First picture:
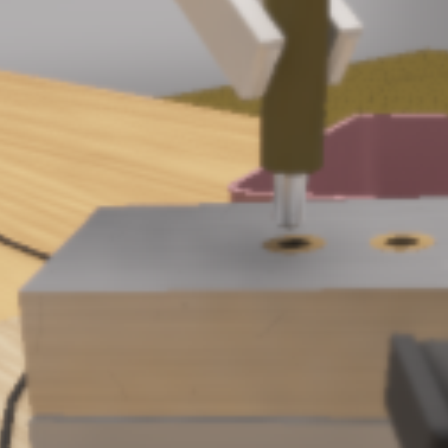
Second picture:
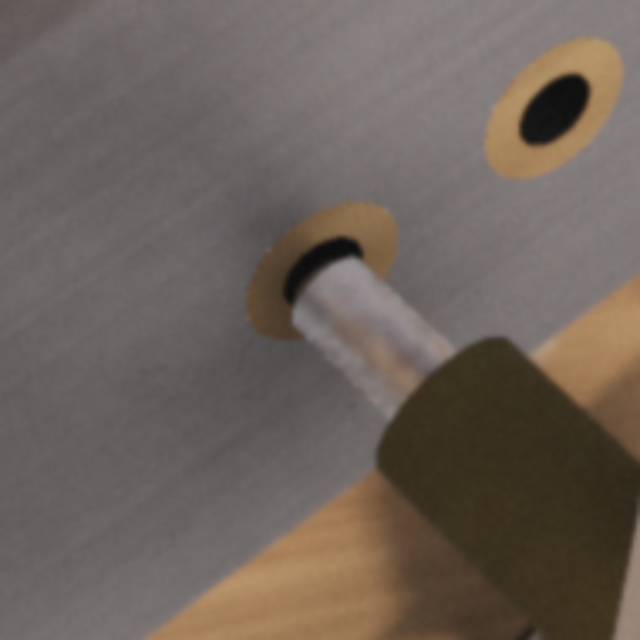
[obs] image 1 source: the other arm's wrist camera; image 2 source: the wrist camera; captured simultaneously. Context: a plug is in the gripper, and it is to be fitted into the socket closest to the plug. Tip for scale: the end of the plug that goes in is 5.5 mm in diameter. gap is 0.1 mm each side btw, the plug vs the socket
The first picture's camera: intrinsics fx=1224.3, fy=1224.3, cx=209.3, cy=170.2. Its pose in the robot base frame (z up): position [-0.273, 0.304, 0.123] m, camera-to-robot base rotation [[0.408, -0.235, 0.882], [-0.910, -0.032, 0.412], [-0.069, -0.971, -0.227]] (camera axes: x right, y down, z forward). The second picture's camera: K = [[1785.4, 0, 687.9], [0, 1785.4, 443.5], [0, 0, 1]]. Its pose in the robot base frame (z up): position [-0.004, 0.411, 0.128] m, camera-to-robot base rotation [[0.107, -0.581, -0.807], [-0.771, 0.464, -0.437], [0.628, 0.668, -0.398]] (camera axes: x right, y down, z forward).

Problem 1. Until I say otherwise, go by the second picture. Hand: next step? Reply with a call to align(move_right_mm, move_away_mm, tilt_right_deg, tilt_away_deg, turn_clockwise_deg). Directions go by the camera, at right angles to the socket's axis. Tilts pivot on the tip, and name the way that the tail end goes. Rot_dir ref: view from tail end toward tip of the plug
align(0.7, 3.0, -5, -8, 0)
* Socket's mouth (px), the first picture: (294, 243)
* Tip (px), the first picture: (288, 224)
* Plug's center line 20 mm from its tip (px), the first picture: (292, 112)
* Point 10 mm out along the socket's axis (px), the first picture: (290, 186)
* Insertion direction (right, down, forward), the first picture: [0.07, 0.97, 0.23]
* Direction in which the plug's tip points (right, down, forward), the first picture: [-0.01, 0.93, 0.37]
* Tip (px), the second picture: (319, 285)
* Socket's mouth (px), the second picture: (323, 272)
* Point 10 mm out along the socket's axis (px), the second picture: (416, 379)
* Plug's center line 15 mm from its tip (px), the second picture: (493, 453)
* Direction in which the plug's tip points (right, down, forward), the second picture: [-0.71, -0.66, 0.25]
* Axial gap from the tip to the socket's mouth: 3 mm
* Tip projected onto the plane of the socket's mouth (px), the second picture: (295, 257)
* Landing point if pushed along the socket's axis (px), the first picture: (289, 239)
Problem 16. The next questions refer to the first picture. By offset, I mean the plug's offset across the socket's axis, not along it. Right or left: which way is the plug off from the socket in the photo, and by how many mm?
Left, 1 mm
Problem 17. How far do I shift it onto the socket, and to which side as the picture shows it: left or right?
1 mm to the right
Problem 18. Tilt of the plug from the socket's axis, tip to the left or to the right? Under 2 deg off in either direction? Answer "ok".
Left
